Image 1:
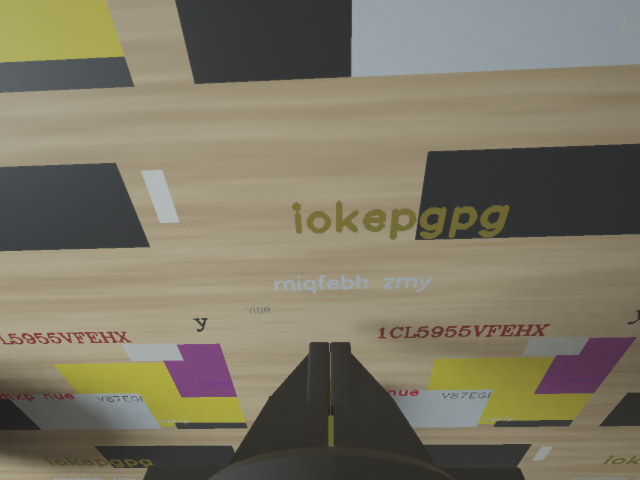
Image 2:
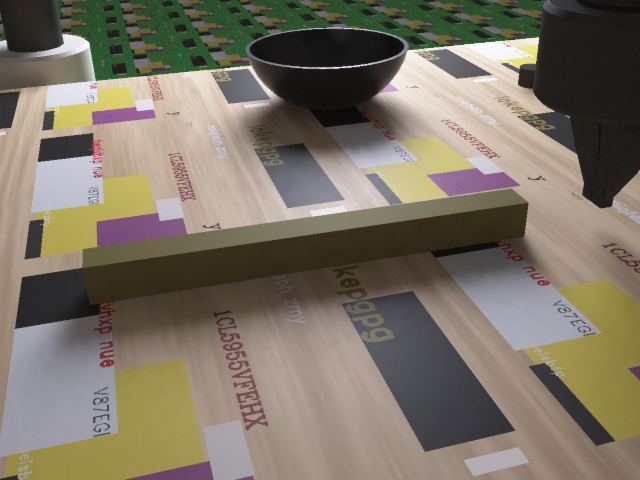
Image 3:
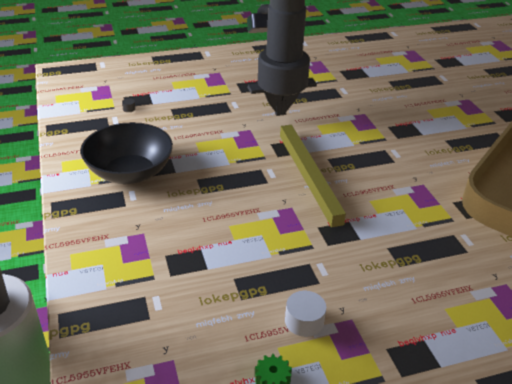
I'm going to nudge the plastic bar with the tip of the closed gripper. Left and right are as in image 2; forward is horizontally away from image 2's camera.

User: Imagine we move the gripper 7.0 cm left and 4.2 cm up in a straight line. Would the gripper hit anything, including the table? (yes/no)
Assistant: no
